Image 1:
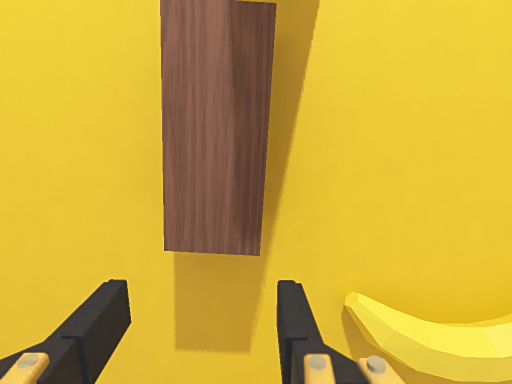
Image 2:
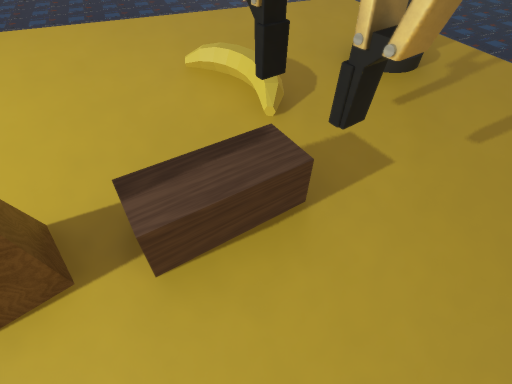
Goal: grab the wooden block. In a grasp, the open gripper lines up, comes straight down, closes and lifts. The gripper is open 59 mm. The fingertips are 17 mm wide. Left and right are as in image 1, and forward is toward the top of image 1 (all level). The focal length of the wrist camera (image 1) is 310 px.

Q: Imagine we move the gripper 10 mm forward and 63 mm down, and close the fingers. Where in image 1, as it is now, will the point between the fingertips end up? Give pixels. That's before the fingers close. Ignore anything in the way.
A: (219, 223)

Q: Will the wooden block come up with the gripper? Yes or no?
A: Yes

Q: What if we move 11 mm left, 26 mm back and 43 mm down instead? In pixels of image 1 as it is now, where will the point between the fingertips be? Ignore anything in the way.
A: (197, 297)
